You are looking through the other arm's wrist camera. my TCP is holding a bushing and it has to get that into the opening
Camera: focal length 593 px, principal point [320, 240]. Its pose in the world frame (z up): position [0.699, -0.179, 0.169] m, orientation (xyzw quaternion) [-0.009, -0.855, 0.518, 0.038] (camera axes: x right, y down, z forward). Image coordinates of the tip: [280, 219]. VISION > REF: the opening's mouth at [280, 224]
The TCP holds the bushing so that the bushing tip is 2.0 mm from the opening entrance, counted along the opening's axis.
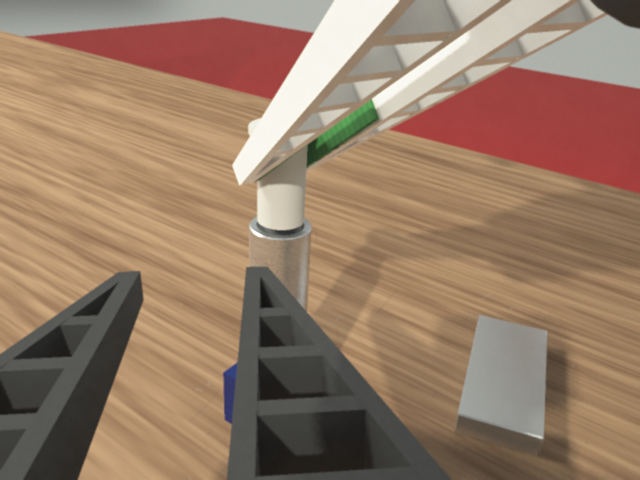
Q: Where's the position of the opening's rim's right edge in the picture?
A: [304, 225]

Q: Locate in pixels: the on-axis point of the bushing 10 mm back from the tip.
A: [281, 190]

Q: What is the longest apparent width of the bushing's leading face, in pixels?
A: 47

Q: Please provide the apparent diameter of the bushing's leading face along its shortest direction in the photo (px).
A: 20

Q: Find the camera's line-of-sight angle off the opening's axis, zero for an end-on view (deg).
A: 64

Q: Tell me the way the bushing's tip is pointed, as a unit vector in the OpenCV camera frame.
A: [-0.05, 0.88, 0.46]

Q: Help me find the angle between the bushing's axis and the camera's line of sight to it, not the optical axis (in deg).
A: 64

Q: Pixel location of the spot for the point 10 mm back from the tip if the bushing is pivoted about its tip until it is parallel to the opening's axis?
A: [281, 190]

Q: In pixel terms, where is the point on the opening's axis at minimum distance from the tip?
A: [280, 219]

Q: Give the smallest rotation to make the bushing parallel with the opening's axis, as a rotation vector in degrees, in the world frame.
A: [0, 0, 0]
